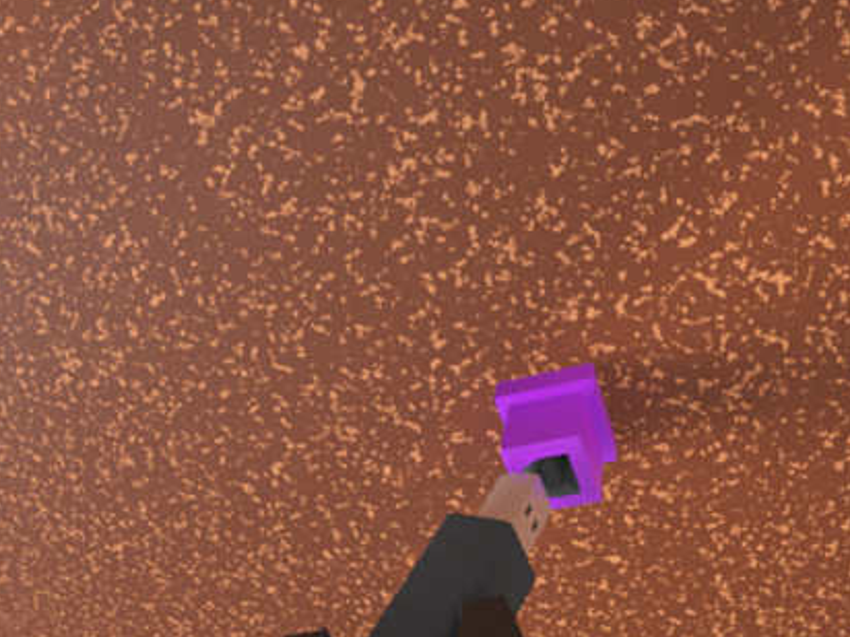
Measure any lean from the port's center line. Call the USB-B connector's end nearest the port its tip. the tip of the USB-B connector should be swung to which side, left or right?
left
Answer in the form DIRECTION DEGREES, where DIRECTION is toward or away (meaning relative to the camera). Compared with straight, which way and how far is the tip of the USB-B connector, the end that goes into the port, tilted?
toward 12
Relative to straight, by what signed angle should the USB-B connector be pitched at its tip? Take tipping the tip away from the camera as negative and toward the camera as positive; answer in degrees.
-12°
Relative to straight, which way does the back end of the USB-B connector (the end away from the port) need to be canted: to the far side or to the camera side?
Camera side
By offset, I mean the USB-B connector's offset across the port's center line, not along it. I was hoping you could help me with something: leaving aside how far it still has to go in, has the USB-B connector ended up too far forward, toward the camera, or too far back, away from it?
back
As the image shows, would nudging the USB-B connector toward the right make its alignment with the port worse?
No
